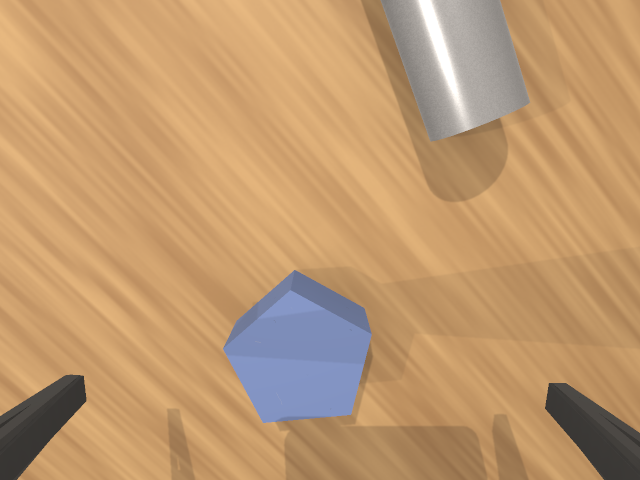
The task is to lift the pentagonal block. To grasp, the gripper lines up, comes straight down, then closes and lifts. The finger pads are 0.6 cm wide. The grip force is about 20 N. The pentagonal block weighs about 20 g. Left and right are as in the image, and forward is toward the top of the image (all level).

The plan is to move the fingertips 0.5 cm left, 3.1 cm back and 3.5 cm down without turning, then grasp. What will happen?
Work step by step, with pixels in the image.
Open fingertips: (142, 412) and (461, 417)
Their height above the table: 0.6 cm
Way in: clear.
Between the pads: nothing. They close 0.4 cm to the side of it.
Answer: The fingers miss it, and close on air.
